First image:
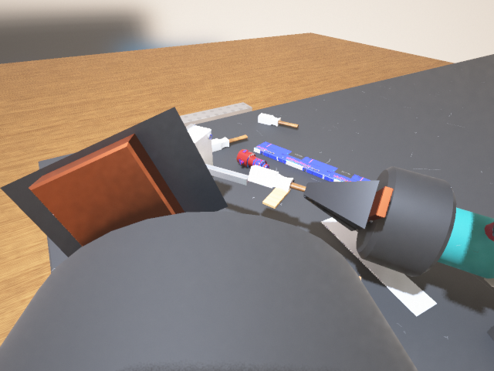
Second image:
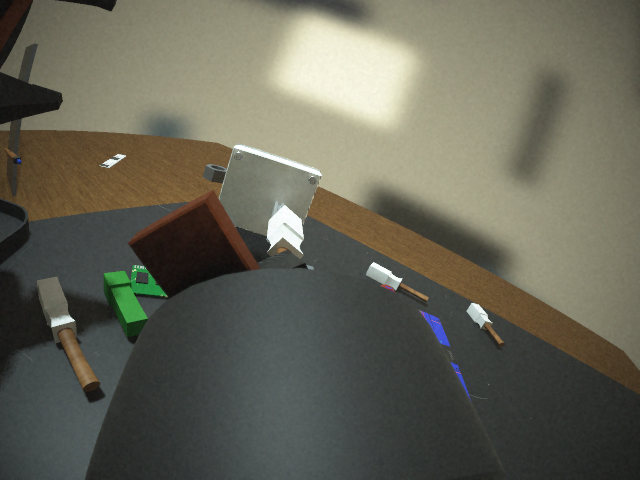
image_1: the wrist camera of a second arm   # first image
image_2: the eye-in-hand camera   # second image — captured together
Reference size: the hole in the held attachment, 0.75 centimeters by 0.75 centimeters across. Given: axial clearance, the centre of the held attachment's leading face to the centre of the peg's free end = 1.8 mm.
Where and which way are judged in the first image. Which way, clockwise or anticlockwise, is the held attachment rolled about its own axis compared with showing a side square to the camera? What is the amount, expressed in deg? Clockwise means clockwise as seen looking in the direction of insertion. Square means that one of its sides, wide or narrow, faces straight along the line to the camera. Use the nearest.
Unclear from this view: somewhere between 2.0° clockwise and 30.0° anticlockwise. I'd look again from closer, or from another side.

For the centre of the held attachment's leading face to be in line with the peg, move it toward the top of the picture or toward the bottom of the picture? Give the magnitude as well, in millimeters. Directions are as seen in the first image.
Down, 8.2 mm

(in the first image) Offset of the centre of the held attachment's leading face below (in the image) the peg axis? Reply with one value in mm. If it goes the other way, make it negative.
-8.2

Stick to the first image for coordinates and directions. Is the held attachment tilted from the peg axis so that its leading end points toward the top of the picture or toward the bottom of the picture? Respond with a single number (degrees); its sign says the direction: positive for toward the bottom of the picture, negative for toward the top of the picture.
-2.3

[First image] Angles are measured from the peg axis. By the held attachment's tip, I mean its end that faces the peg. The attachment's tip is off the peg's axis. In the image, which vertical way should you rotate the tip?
Down

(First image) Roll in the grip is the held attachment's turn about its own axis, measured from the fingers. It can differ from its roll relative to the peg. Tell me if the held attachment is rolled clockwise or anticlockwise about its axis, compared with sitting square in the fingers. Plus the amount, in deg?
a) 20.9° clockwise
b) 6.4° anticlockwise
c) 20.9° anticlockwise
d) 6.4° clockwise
c

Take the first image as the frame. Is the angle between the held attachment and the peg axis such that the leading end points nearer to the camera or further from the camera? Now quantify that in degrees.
Nearer, 4.7°

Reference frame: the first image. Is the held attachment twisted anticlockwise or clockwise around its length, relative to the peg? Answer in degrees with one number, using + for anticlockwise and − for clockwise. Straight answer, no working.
-25.2

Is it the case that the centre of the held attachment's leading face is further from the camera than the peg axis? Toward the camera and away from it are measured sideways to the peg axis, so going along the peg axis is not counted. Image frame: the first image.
No

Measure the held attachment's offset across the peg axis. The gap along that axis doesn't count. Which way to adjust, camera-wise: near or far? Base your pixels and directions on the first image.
Far.
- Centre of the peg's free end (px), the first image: (248, 180)
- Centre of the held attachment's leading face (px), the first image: (251, 172)
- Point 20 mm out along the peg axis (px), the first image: (267, 186)
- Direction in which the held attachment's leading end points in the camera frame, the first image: [-0.92, -0.30, 0.25]
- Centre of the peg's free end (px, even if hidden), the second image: (275, 229)
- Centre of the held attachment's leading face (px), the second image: (285, 220)
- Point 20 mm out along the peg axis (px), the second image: (273, 242)
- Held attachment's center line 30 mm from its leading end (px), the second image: (285, 245)
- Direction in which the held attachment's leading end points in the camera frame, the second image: [-0.11, -0.46, 0.88]
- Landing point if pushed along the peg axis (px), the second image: (285, 219)
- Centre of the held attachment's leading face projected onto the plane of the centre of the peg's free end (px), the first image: (249, 172)
